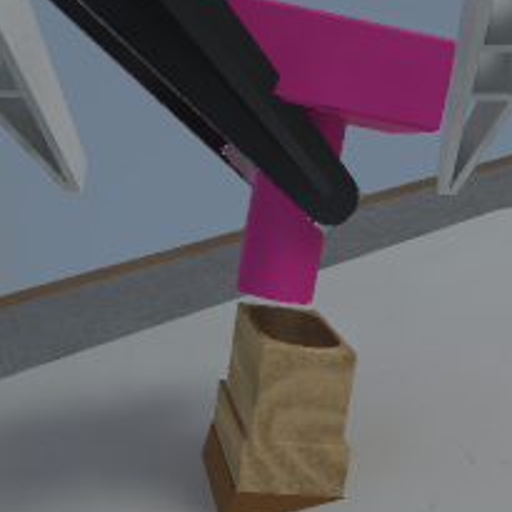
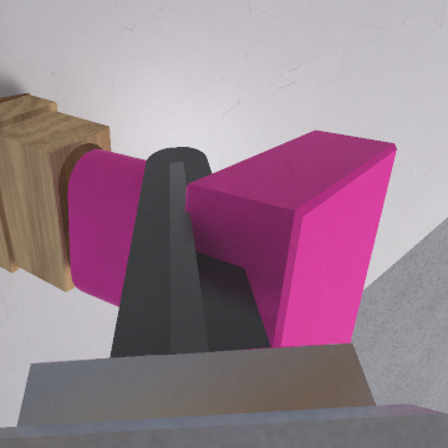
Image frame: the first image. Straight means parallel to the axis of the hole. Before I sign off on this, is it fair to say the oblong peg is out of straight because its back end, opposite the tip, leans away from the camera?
Yes
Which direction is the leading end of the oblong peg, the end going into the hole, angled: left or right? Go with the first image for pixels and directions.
left
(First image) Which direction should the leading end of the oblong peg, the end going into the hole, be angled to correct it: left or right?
right
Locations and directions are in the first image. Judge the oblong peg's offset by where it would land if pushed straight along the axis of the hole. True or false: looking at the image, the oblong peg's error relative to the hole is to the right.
False
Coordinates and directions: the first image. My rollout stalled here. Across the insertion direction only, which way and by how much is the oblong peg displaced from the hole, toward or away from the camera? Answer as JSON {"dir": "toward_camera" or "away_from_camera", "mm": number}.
{"dir": "away_from_camera", "mm": 0.9}
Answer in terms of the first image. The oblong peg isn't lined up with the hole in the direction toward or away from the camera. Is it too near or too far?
Too far
